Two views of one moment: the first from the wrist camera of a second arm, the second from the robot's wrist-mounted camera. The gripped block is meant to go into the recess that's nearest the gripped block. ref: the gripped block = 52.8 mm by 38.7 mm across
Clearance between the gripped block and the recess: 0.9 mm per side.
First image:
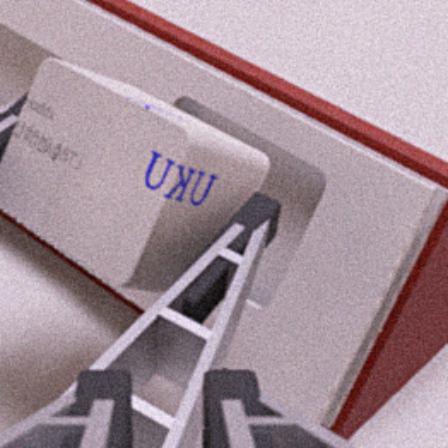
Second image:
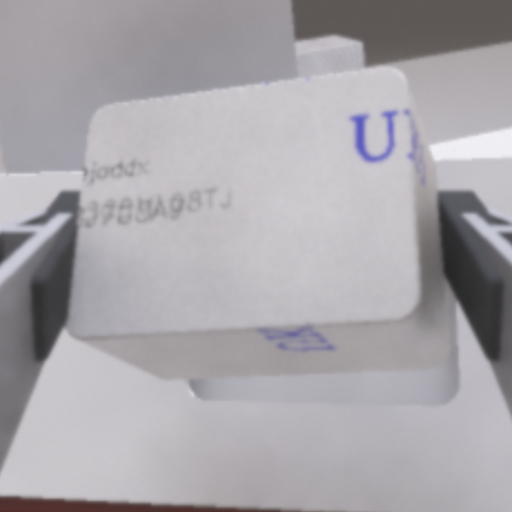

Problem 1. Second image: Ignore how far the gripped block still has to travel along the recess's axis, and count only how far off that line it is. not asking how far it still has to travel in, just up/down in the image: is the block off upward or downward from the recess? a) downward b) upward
b
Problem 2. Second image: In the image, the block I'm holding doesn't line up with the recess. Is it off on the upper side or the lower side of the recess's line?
upper
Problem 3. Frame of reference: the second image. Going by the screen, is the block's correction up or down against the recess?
The correction is down on the screen.
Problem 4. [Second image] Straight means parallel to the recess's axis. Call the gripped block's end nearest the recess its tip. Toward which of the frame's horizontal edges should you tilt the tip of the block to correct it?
Toward the top edge
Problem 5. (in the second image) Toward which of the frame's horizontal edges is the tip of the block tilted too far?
Toward the bottom edge
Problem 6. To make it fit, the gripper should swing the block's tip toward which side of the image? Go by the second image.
Left
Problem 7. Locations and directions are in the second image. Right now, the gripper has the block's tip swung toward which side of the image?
Right
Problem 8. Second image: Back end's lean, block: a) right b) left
b
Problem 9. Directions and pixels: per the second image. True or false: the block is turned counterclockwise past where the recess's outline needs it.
True
